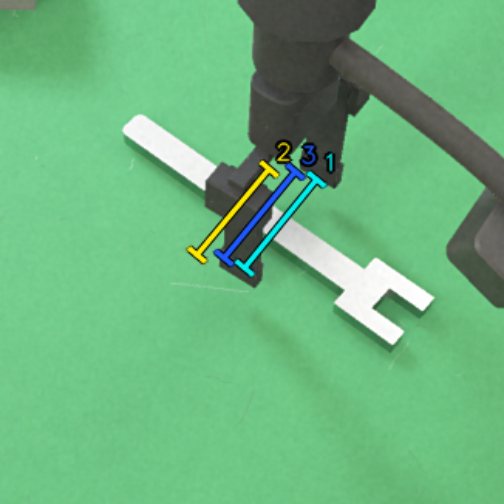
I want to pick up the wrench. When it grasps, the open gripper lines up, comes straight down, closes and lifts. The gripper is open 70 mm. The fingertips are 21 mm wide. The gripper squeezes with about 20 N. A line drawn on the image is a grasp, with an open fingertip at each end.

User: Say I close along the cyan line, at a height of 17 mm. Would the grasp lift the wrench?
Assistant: No
